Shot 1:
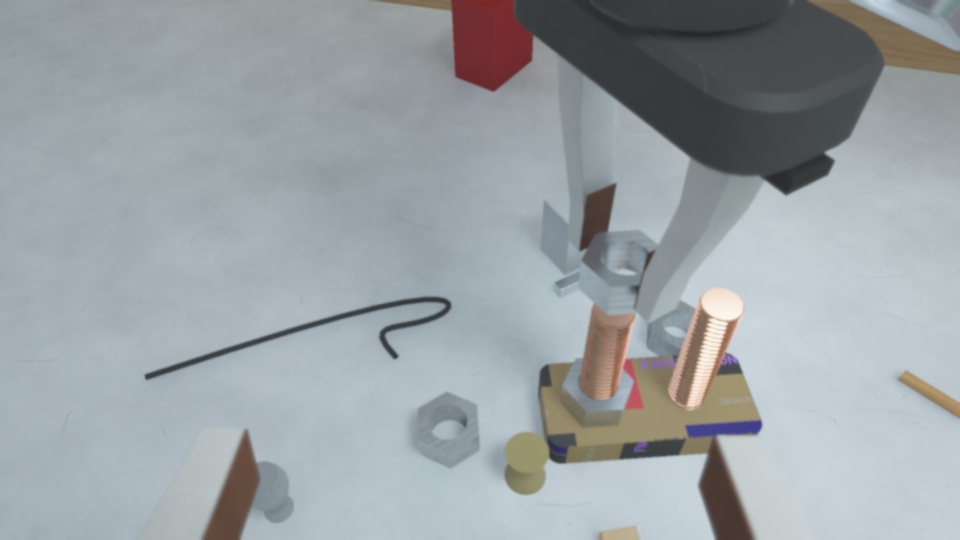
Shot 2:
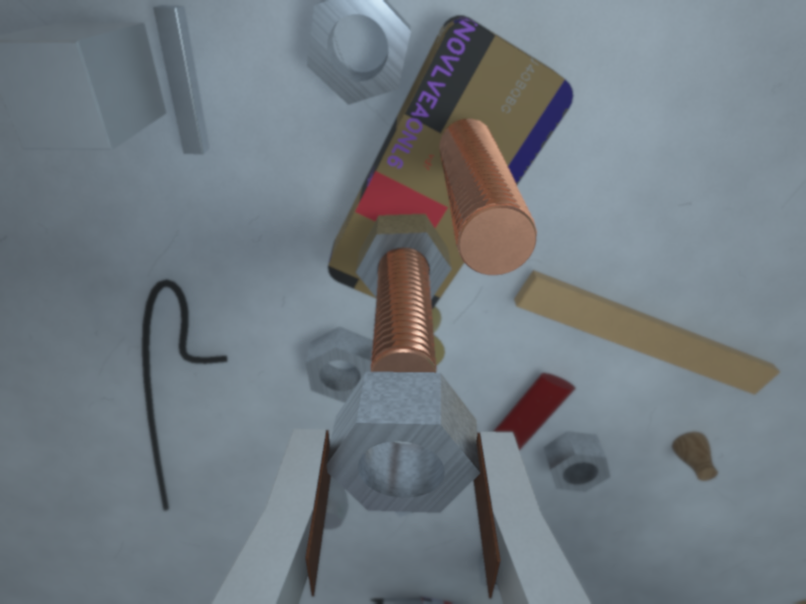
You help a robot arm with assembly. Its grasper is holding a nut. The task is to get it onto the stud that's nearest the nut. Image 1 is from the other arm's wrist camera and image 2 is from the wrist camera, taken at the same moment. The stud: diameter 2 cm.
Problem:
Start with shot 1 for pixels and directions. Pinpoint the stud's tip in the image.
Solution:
(613, 310)
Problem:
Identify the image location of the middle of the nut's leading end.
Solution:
(621, 285)
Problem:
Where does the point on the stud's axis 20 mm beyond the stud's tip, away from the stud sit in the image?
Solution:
(620, 281)
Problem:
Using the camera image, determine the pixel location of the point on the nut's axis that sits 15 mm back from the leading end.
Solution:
(625, 260)
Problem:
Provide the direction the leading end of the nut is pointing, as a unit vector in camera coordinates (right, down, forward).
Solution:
[0.05, 0.71, 0.71]
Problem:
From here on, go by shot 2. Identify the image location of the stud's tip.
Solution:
(403, 376)
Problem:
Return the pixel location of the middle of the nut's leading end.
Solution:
(405, 417)
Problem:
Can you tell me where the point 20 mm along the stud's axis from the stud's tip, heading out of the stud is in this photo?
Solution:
(403, 428)
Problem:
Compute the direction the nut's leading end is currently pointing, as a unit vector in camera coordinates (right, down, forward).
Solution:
[0.06, -0.56, 0.82]
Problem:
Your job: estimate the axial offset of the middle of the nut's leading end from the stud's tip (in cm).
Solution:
1.7 cm
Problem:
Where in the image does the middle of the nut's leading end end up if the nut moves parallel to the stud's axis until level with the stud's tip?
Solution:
(405, 373)
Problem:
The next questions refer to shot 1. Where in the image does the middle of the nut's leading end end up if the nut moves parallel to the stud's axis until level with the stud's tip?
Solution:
(616, 310)
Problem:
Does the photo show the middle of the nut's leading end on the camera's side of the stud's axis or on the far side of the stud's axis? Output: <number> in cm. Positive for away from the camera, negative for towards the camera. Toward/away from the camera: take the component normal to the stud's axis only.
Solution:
0.0
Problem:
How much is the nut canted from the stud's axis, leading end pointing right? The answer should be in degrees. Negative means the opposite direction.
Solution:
3
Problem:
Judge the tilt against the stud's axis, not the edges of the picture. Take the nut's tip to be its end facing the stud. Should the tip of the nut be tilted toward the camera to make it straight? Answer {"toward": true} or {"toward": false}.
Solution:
{"toward": false}
